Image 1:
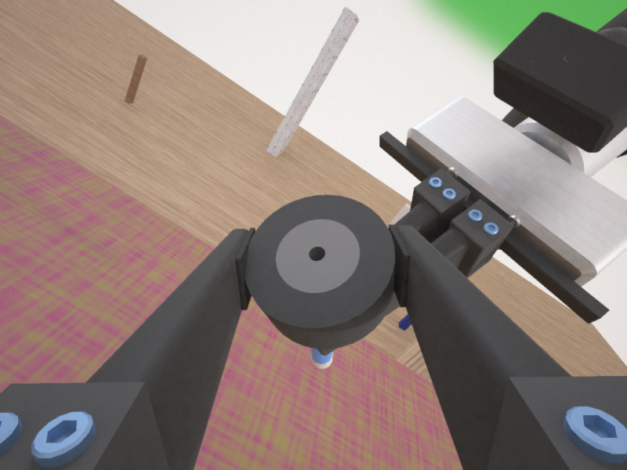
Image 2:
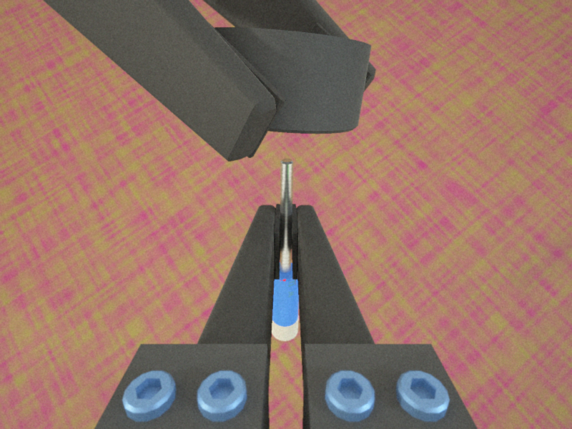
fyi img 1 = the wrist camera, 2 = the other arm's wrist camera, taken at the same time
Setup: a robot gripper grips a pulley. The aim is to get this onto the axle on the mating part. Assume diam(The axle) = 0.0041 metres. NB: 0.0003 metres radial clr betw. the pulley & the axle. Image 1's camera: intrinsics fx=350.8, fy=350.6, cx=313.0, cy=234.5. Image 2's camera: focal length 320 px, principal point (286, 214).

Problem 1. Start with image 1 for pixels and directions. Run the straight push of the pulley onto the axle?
Not yet. Tilt the pulley's back end 8 deg to the right, pivoting on its leading end. Move the pulley 2.7 mm to the left. Then push it straight on.
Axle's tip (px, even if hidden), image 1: (319, 298)
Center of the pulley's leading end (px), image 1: (326, 283)
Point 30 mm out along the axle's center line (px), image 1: (317, 255)
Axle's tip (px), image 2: (286, 160)
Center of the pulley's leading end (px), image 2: (280, 119)
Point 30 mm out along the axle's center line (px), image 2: (288, 50)
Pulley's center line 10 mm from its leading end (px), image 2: (283, 81)
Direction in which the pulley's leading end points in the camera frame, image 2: [-0.08, 0.91, 0.41]
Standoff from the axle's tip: 12.8 mm
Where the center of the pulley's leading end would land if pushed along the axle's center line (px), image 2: (280, 162)
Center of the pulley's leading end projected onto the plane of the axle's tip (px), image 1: (326, 299)
